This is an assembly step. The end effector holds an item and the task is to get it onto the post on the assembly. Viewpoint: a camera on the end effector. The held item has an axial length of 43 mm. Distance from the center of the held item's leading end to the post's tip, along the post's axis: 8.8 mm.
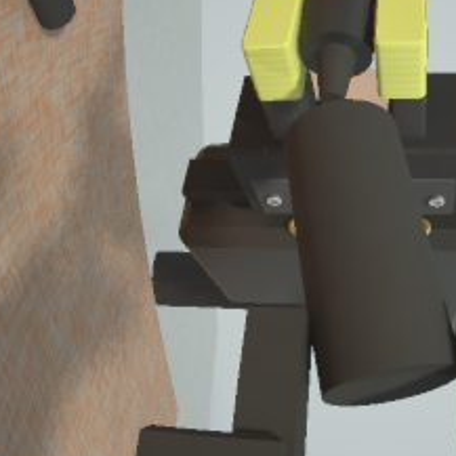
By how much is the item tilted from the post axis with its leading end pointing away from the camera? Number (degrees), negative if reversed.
9

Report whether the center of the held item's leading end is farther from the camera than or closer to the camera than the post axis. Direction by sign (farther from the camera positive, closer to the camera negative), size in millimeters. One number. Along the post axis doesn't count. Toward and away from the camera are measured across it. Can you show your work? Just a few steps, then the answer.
Leading end at (340, 137), post at (331, 100)
Gap along the axis ≈ 8.8 mm
Pushed straight on, it lands at (343, 96)
Its miss has a component of 5.1 px closer to the camera
Scale that way ≈ 3.2 px/mm
Offset = 5.1 / 3.2 = 1.6 mm
So: -1.6

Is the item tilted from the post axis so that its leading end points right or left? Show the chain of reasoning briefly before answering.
Leading end at (340, 137)
30 mm back along its center line: (373, 297)
If it were straight, that would be at (327, 309)
The difference has a component of 43.9 px right
At about 6.8 px/mm, that's 43.9 / 6.8 = 6.5 mm
Its back end leans asin(6.5 / 30) = 13° that way, so its leading end points left
So: left
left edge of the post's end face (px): (318, 99)
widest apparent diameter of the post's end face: 26 px
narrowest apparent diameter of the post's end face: 15 px
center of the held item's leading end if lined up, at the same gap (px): (327, 141)
